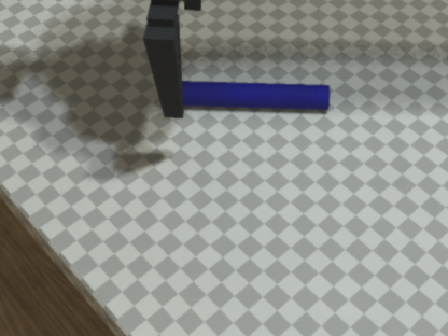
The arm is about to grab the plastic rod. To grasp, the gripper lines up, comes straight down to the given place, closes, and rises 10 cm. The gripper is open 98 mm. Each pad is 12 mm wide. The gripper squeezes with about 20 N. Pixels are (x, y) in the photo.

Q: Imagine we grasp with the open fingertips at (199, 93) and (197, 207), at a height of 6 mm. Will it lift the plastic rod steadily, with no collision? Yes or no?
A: No
